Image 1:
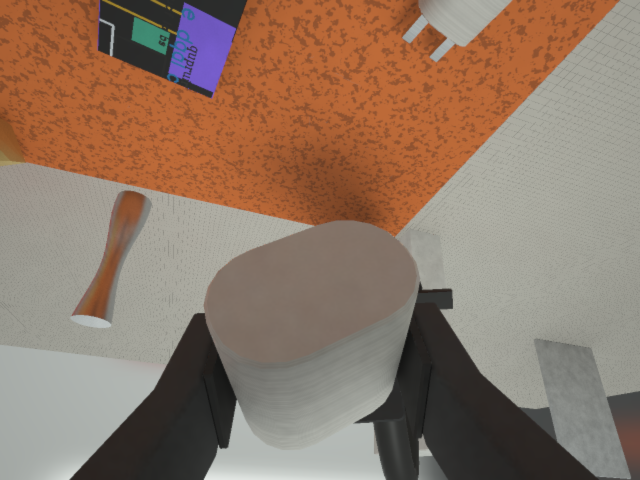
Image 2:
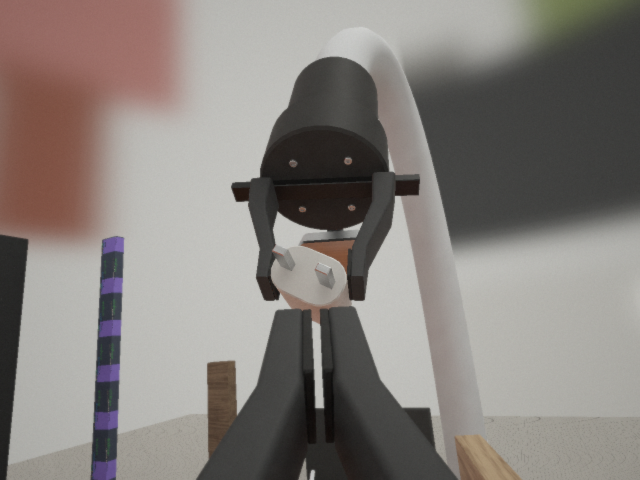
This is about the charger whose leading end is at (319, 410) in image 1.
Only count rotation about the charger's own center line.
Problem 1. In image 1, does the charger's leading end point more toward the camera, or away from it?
away
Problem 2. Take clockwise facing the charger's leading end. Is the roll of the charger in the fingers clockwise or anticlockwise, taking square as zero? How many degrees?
25° clockwise
